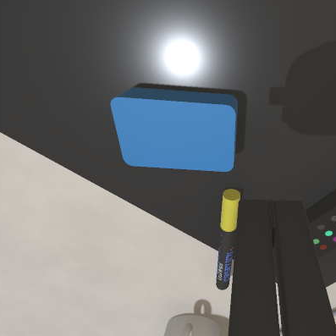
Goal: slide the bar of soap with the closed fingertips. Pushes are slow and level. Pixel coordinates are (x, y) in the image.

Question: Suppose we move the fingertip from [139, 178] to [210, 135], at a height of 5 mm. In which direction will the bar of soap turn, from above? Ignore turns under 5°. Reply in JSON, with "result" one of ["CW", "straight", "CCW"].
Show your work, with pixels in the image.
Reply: In the image, it goes mostly right.
The center of mass is at [180, 130]. Projected to the push's height, it's at [183, 126].
The push's line passes below the center of mass.
Pushing right, below the center of mass, turns it counterclockwise.
Answer: {"result": "CCW"}
